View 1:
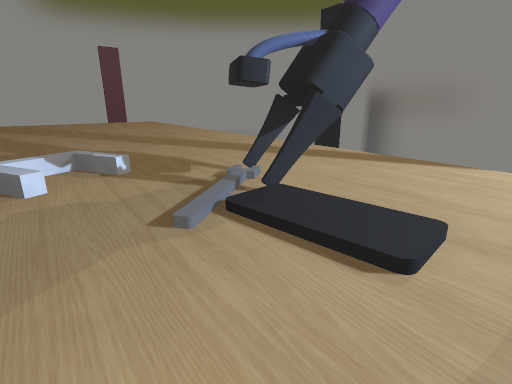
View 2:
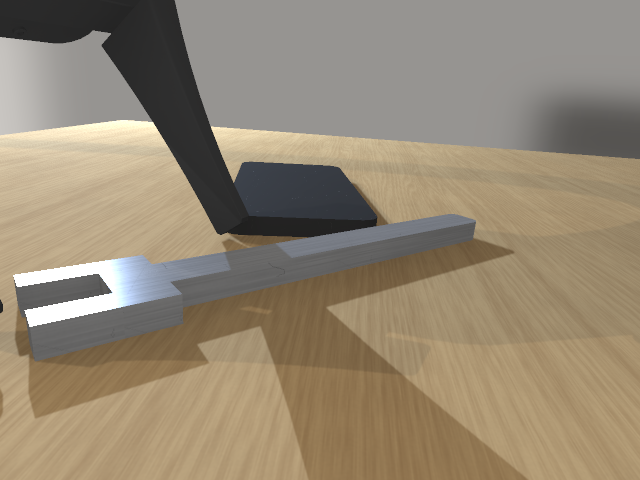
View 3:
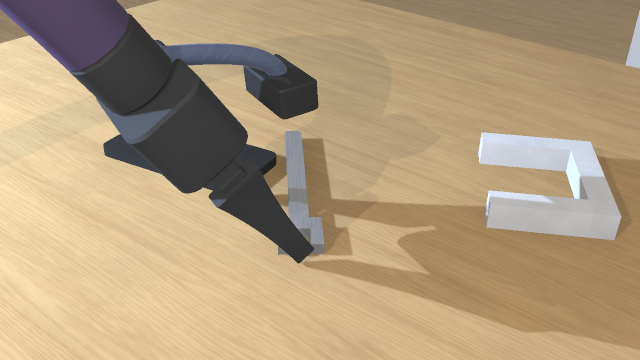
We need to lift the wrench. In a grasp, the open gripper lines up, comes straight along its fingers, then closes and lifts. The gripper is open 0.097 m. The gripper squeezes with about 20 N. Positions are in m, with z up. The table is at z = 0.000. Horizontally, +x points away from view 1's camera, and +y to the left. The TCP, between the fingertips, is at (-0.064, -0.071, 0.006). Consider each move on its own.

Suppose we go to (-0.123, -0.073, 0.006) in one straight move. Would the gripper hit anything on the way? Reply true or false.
true

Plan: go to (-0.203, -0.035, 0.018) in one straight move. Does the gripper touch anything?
Yes.

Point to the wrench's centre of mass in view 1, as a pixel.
(227, 185)
